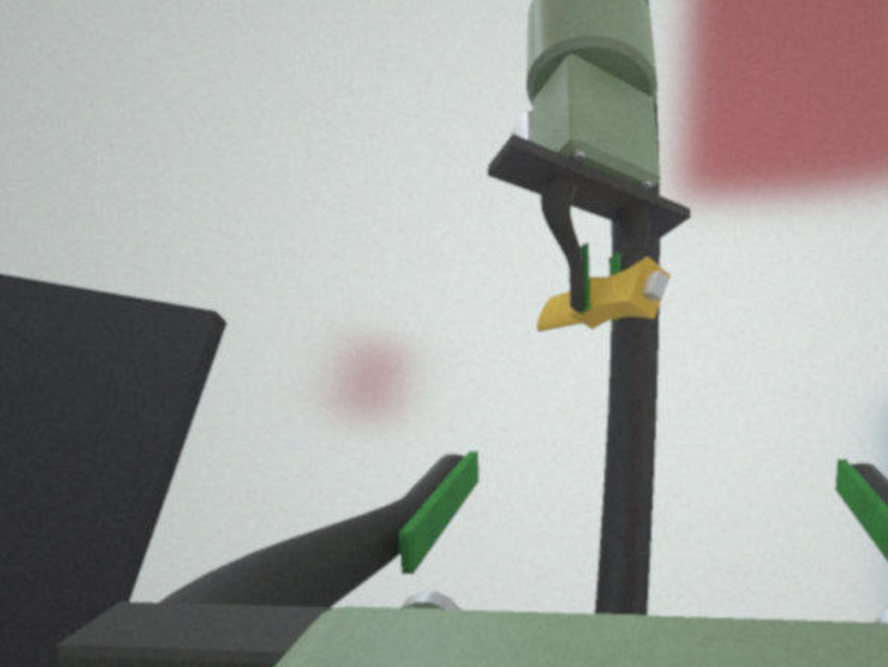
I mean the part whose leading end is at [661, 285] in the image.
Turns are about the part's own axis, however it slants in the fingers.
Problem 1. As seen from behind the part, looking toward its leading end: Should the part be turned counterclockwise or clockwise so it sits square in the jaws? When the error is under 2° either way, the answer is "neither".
Clockwise
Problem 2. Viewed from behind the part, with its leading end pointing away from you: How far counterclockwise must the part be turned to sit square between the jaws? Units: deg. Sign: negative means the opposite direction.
-19
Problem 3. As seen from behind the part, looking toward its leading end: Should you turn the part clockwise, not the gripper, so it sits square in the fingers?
Yes
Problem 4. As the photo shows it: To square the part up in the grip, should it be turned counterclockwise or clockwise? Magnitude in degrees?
Counterclockwise, 19°
